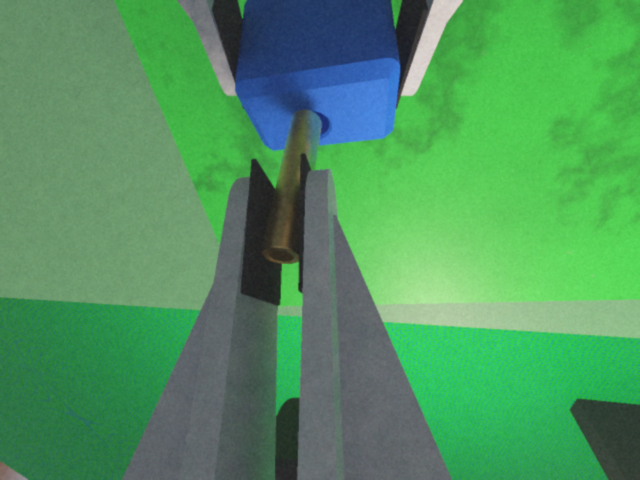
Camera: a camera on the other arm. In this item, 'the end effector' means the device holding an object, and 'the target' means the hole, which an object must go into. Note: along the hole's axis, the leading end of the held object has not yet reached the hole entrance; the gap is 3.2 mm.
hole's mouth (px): (310, 126)
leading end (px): (306, 123)
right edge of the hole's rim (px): (329, 127)
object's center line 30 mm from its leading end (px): (282, 249)
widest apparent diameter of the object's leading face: 31 px
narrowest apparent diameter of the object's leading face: 25 px
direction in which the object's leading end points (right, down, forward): [0.11, -0.88, 0.46]
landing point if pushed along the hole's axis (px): (306, 111)
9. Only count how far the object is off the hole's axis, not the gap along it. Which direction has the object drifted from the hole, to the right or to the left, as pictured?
It has drifted to the left.
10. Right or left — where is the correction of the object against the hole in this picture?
Right
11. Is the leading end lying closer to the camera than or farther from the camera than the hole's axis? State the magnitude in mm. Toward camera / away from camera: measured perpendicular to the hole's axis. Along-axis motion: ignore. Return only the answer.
closer, 4.9 mm
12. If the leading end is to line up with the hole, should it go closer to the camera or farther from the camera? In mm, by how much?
farther, 4.9 mm
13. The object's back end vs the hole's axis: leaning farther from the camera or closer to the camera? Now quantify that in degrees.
closer, 9°
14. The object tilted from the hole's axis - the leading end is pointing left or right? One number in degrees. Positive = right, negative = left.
7
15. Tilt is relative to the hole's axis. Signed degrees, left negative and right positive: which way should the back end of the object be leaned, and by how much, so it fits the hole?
+7°
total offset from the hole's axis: 5.0 mm
